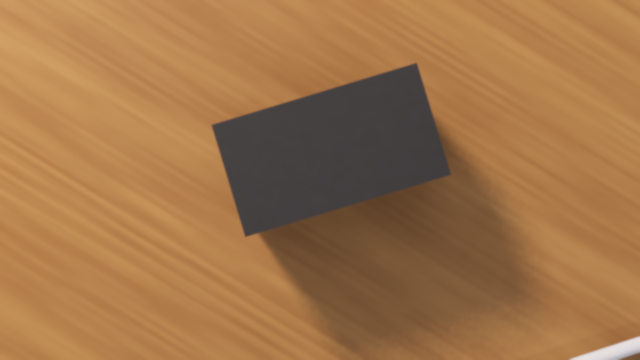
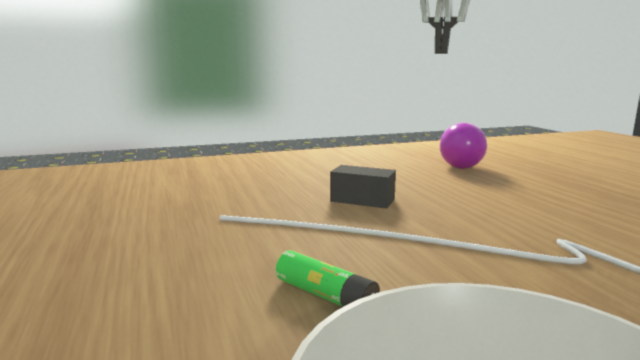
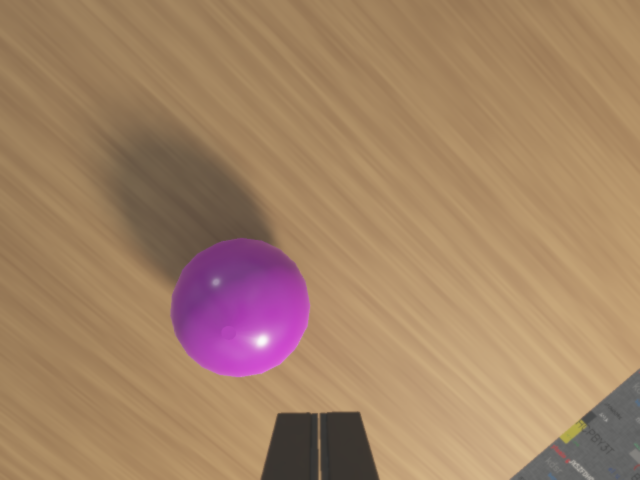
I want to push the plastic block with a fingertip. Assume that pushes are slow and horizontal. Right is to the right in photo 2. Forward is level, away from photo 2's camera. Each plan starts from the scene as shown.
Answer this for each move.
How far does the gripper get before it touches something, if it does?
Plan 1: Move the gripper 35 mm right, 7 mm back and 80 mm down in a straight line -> All the way
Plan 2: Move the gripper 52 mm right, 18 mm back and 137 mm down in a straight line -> About 97 mm
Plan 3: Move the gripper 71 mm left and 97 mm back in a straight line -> All the way
